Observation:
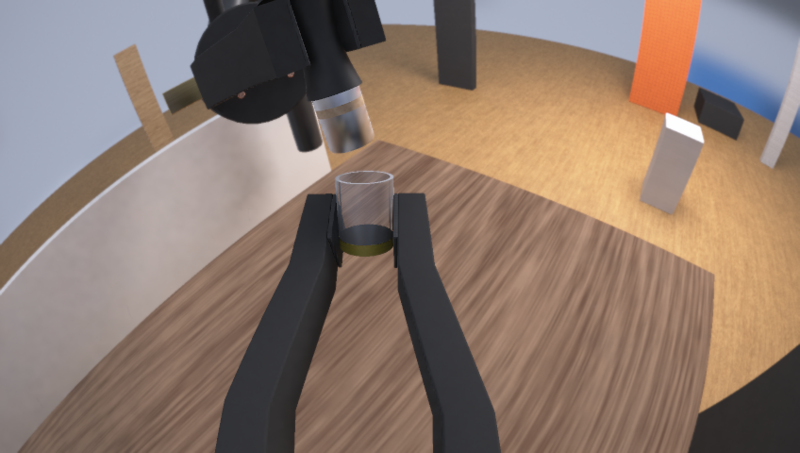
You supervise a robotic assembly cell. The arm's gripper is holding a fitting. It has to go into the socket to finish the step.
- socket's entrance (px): (364, 176)
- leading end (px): (352, 143)
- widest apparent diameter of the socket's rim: 51 px
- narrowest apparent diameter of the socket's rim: 12 px
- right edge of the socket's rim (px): (389, 176)
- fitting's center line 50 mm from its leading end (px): (309, 14)
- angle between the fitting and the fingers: 90 deg
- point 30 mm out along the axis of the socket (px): (362, 91)
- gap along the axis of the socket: 11.1 mm
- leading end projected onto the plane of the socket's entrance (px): (353, 172)
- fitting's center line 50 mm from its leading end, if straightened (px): (350, 11)
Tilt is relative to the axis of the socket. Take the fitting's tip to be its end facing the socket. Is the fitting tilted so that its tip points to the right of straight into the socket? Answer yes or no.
yes
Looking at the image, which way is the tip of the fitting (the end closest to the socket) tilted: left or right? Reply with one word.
right
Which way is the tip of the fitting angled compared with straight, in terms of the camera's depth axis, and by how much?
Away from the camera, 11°
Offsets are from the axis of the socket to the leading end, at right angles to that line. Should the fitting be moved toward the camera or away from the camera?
toward the camera
